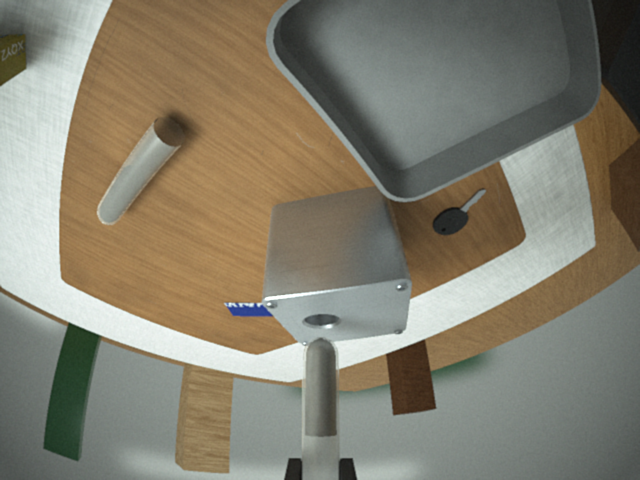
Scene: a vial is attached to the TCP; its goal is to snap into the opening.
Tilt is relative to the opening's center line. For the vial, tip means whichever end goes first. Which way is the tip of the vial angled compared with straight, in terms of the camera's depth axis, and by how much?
Toward the camera, 6°

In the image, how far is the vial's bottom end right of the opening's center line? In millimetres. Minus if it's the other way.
-0.8

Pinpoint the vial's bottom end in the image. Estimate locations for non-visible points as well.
(320, 337)

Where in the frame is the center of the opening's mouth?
(321, 321)

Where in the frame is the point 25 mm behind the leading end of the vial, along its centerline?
(320, 381)

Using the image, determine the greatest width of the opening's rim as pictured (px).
34

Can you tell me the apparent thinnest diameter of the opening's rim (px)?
13

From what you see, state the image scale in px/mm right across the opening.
1.7

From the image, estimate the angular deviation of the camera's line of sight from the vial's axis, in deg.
77

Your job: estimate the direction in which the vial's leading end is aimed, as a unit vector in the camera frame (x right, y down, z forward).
[0.00, -0.83, 0.55]

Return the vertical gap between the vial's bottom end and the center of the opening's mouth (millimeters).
10.4

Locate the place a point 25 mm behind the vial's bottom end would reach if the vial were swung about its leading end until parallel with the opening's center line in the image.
(322, 380)

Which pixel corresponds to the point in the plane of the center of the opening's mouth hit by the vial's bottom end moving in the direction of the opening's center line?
(320, 321)

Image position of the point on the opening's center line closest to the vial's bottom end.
(322, 338)
